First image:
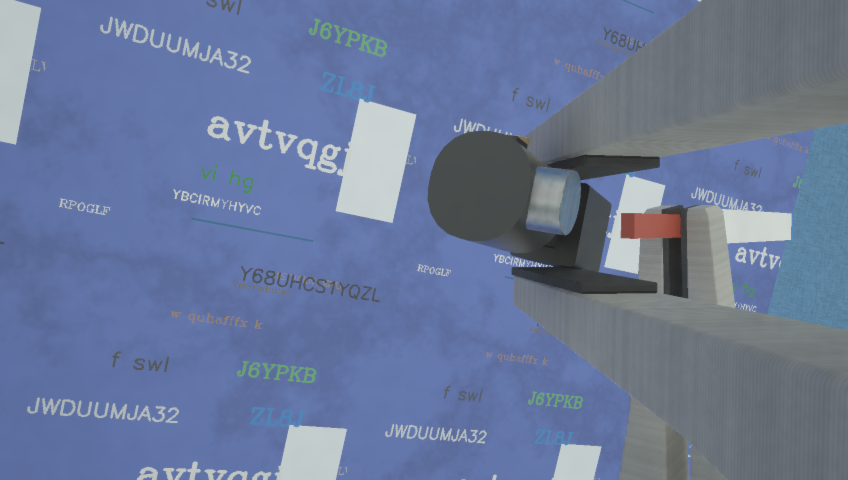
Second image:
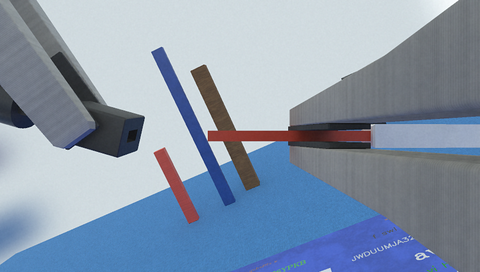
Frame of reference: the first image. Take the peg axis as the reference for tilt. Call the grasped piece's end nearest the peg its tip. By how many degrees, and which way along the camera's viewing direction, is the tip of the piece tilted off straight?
16° away from the camera
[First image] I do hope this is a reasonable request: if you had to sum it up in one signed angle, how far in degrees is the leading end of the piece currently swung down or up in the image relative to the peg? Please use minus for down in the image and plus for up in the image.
-7°
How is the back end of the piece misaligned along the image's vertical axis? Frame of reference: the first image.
Tilted up
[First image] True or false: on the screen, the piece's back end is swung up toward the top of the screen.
True
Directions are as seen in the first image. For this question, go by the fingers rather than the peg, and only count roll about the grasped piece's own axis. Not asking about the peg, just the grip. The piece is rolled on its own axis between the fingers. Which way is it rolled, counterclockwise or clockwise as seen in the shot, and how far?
Clockwise, 8°
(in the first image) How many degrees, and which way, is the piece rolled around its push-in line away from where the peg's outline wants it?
7° clockwise.
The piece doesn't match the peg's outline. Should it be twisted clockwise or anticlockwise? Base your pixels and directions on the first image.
anticlockwise
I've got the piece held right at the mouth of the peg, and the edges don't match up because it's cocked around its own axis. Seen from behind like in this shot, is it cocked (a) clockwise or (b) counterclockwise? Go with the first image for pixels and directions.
a
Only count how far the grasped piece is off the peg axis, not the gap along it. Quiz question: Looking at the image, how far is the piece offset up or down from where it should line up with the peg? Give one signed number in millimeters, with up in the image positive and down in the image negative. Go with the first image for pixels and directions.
-1.8 mm
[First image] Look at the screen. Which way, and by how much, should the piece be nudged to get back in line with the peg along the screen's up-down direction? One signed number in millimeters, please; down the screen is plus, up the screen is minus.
-1.8 mm
